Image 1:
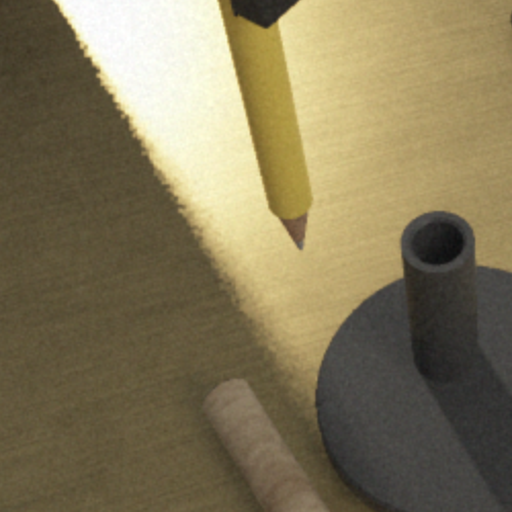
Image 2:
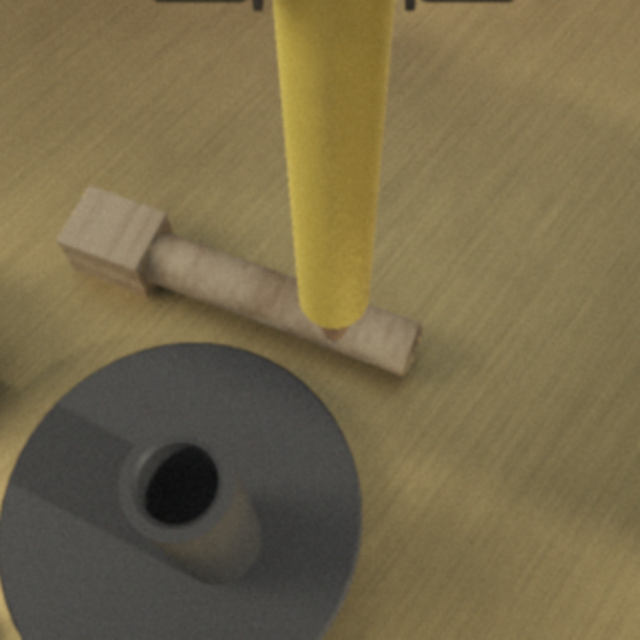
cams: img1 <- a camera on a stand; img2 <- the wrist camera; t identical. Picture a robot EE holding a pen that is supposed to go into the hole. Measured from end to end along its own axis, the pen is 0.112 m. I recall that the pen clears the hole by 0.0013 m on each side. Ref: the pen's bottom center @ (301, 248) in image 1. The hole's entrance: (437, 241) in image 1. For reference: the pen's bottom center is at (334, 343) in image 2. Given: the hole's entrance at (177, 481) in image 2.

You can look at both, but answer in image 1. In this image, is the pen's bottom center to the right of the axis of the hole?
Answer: No
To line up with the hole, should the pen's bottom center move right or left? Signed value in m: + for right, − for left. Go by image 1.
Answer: 0.0312
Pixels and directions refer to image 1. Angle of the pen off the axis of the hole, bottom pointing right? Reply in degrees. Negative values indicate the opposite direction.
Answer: 0
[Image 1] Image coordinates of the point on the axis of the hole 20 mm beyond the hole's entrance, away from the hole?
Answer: (434, 190)
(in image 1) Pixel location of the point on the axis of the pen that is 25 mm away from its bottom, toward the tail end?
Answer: (286, 183)
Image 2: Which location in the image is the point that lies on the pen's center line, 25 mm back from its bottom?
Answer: (334, 276)
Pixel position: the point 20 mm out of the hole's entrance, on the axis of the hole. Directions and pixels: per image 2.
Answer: (153, 448)
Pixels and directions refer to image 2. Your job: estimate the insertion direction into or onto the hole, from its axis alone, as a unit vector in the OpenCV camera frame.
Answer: [0.00, 0.47, 0.88]
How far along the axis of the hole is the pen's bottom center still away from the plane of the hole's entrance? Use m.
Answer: 0.0034 m
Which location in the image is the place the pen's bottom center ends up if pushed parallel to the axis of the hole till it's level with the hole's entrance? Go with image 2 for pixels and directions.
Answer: (334, 351)
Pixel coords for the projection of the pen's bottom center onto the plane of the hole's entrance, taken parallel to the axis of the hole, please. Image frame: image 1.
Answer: (302, 257)
